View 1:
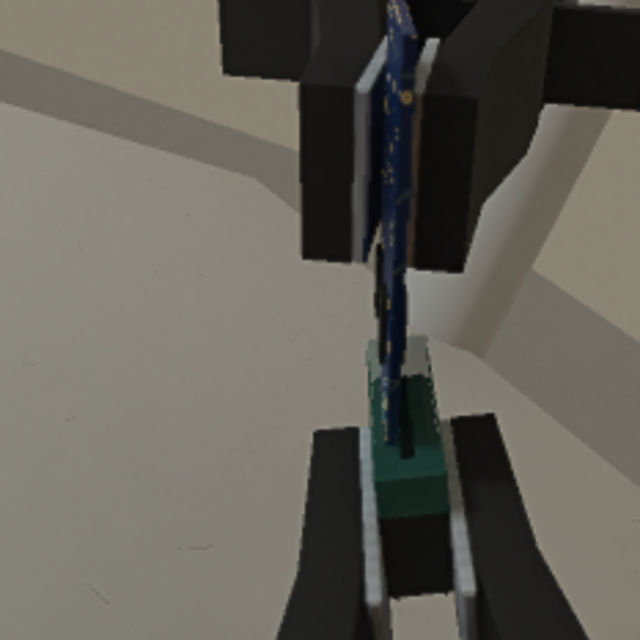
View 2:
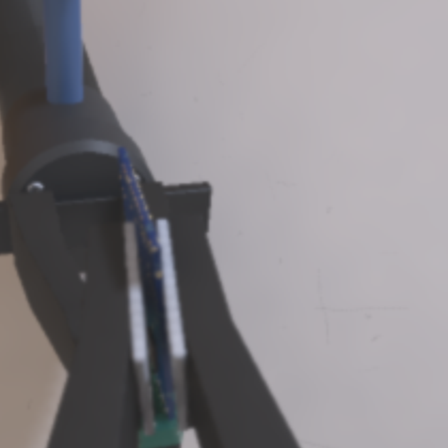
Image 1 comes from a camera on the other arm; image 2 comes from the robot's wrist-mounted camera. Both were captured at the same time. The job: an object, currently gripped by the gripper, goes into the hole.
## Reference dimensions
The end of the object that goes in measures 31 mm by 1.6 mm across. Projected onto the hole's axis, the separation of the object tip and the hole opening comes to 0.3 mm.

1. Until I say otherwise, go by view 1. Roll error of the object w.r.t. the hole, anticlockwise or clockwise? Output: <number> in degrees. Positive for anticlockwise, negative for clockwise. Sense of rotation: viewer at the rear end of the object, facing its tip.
0
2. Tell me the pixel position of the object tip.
(386, 388)
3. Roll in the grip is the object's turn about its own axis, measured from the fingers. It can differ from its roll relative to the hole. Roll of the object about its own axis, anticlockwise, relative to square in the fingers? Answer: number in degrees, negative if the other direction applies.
9
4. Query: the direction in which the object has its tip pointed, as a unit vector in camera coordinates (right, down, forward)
[-0.07, 0.81, 0.58]
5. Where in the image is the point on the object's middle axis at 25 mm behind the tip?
(392, 233)
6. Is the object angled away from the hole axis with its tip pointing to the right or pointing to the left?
Left
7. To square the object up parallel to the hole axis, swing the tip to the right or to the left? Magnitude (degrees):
7° right
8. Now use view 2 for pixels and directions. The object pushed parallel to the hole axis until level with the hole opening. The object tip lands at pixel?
(156, 367)
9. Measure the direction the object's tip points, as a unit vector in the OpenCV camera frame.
[0.05, 0.72, 0.70]
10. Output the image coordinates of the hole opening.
(144, 360)
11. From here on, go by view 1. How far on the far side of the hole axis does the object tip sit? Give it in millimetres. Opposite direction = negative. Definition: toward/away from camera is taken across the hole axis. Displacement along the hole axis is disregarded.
3
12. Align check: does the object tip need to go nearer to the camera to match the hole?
Yes
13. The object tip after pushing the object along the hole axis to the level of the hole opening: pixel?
(386, 390)
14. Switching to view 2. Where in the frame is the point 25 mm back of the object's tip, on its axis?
(148, 296)
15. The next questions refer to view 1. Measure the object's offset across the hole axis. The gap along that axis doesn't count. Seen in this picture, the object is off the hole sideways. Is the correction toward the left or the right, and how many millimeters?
Toward the right, 2 mm
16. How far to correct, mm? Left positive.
-2 mm
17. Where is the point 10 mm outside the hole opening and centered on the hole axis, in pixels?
(396, 339)
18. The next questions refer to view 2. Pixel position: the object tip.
(156, 366)
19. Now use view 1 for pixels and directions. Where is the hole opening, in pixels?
(402, 397)
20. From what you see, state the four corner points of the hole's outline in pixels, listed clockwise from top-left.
(391, 348), (402, 347), (414, 457), (401, 458)
